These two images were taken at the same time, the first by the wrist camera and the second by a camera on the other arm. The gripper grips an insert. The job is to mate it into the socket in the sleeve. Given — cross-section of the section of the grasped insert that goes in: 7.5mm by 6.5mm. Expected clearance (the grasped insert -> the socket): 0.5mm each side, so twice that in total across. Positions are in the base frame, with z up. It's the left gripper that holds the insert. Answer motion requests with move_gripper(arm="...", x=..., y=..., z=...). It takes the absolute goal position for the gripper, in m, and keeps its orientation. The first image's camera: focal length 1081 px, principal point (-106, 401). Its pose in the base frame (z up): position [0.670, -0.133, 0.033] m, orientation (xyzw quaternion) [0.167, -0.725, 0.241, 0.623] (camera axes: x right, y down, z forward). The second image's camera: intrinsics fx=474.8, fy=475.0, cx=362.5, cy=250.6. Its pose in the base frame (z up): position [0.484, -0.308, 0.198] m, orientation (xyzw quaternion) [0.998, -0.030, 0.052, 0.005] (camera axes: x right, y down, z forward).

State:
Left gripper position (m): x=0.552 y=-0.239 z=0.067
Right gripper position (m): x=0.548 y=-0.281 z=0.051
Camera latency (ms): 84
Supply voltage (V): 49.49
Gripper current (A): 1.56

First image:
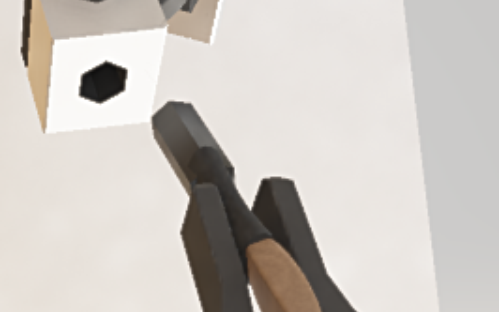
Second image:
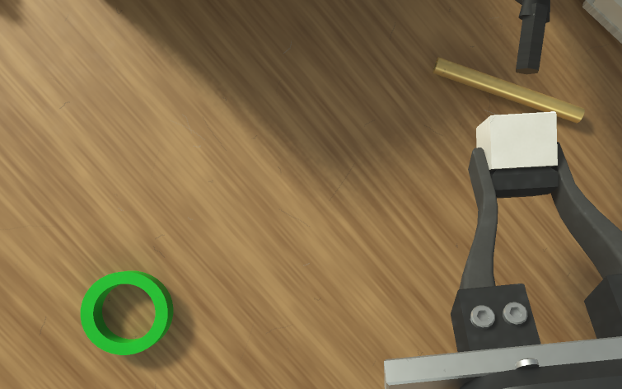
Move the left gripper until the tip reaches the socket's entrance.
move_gripper(arm="left", x=0.551, y=-0.251, z=0.058)
